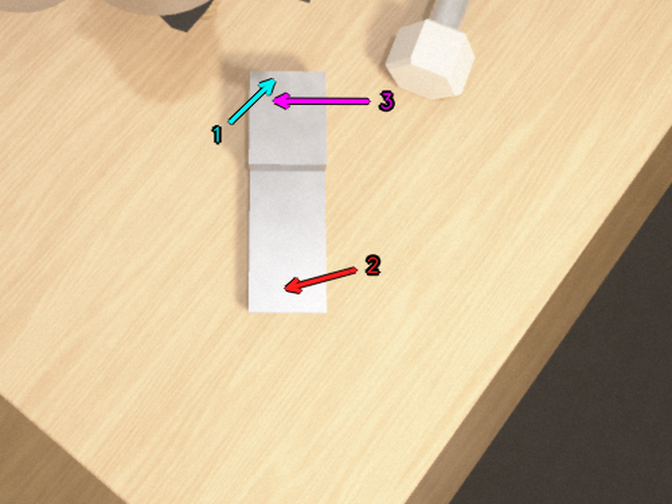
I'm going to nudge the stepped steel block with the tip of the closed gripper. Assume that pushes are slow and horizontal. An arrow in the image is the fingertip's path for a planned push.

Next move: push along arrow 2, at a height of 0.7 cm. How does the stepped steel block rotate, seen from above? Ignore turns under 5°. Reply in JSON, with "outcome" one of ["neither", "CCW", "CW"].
{"outcome": "CW"}
